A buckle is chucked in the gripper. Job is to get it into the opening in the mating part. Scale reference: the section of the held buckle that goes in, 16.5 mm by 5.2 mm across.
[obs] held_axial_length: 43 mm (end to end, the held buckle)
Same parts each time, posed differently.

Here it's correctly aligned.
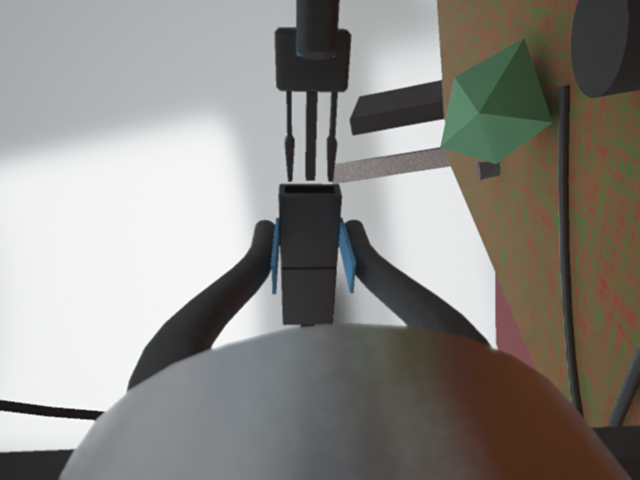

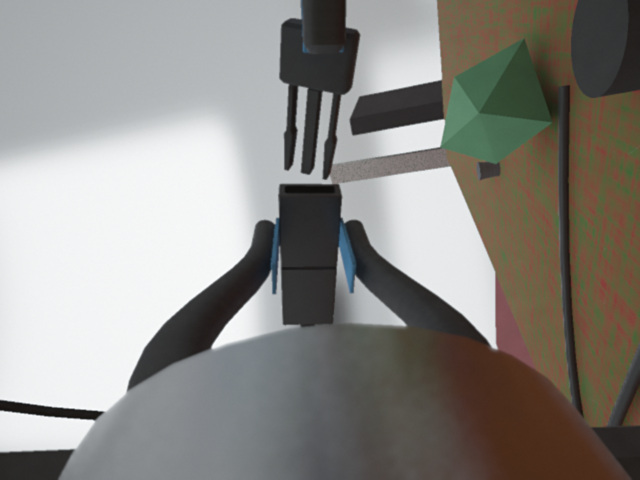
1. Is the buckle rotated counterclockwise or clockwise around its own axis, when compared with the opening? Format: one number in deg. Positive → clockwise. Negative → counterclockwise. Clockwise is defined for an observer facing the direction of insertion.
19
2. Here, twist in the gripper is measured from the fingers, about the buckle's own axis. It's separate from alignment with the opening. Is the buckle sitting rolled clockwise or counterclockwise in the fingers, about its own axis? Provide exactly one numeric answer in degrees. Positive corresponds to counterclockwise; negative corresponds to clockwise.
-18
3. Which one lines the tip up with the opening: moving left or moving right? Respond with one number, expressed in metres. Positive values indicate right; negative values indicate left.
0.0009
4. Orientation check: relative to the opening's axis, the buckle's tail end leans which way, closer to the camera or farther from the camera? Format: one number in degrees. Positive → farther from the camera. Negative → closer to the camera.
-7

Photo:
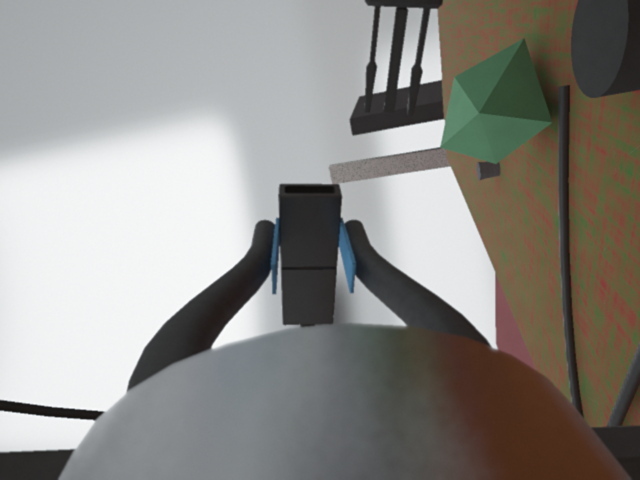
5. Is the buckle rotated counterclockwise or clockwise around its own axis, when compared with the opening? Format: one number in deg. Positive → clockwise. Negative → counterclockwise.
12
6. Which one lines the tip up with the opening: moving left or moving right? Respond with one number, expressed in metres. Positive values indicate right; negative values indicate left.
-0.0235
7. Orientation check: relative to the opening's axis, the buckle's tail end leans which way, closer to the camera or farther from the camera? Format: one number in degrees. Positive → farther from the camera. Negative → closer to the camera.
0

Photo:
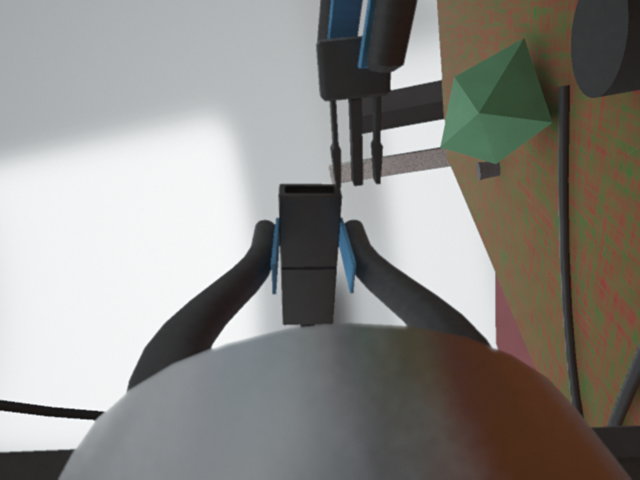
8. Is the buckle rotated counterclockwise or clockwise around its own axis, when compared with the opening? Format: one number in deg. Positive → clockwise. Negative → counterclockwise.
-2
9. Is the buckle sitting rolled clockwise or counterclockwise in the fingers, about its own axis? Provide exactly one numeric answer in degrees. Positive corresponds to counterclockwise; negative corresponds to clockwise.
-28
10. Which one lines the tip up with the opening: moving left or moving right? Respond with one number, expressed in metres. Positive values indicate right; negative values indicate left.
-0.0157
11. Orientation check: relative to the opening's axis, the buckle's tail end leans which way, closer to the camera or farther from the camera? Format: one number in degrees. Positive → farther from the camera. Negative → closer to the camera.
1

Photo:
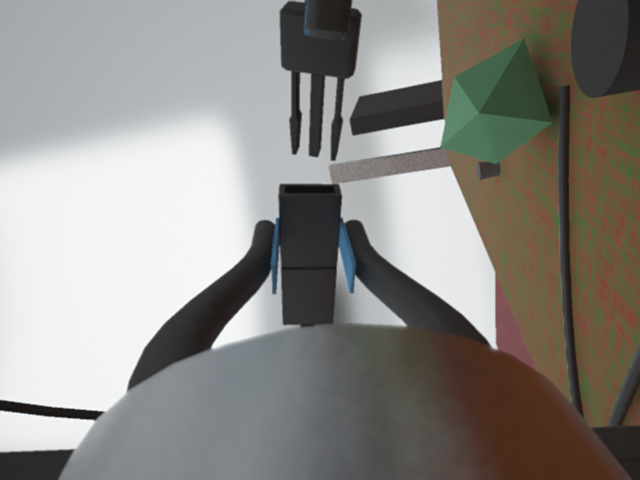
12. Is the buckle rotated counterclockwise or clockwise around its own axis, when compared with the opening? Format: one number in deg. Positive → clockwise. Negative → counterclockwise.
14
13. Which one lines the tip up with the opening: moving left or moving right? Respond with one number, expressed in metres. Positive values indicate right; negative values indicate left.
-0.0014
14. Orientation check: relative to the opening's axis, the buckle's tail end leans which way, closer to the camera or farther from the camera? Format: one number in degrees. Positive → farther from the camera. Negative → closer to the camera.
-14

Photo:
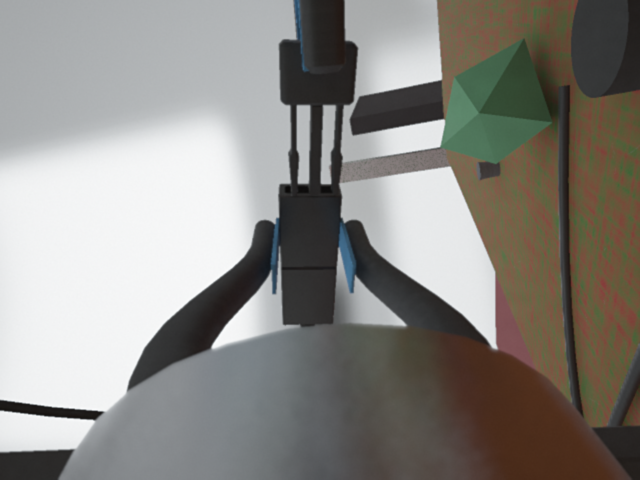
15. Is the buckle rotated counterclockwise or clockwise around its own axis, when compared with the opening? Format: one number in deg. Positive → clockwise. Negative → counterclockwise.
-3
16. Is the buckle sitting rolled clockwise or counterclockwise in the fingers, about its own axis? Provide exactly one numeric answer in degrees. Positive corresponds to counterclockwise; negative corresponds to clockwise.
-1
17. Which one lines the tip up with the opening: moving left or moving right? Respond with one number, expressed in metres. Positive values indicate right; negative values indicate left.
-0.0015
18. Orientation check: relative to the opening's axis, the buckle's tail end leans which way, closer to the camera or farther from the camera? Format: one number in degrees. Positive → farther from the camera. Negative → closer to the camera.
0

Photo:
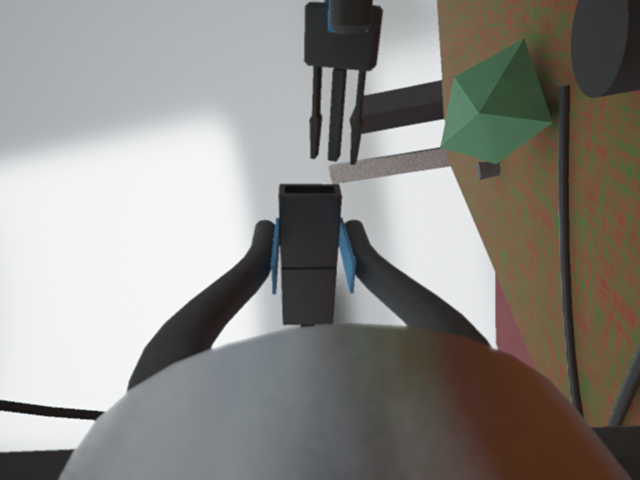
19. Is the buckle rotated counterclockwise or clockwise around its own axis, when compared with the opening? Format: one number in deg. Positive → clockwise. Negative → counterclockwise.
19
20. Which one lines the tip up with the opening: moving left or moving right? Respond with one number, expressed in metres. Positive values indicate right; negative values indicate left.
-0.0076
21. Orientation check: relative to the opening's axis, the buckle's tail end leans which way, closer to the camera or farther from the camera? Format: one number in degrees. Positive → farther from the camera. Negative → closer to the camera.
0
